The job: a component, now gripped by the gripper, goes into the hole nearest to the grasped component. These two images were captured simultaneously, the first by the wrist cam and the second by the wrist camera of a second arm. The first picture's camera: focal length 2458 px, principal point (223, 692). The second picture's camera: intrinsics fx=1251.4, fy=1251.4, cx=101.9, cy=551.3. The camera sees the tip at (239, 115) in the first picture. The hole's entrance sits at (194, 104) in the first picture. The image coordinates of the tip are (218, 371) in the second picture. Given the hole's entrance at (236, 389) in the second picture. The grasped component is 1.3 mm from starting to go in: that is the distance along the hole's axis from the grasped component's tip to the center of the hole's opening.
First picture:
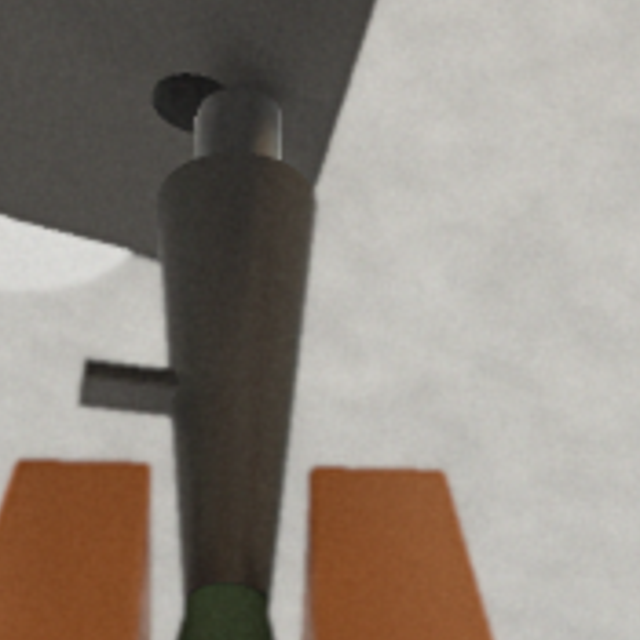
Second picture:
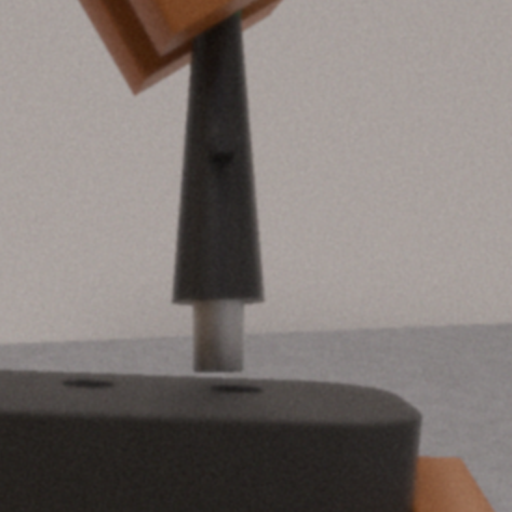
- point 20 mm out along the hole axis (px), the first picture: (121, 388)
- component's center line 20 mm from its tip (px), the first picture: (232, 404)
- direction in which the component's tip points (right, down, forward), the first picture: [0.02, -0.88, 0.48]
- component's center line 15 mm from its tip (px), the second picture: (217, 211)
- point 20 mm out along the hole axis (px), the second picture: (250, 167)
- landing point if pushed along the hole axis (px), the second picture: (217, 384)
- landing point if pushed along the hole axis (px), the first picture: (243, 98)

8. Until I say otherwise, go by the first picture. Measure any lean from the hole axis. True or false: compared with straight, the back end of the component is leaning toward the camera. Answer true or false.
true

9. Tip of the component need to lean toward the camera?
Yes

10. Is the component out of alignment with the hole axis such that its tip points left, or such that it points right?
left

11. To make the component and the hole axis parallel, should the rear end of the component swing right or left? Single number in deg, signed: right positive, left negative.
-9

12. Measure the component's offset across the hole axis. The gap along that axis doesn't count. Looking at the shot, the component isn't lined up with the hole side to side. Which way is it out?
Right

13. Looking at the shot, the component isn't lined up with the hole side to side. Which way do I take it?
Left

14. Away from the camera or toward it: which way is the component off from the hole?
toward

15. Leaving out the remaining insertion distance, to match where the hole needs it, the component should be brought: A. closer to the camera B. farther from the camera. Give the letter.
B
